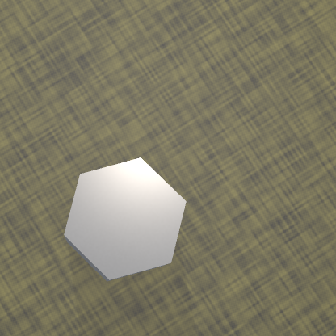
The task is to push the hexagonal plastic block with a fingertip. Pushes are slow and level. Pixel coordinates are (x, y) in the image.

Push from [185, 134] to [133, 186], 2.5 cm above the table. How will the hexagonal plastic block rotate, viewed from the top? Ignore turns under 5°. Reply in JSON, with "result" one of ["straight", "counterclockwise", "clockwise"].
{"result": "counterclockwise"}
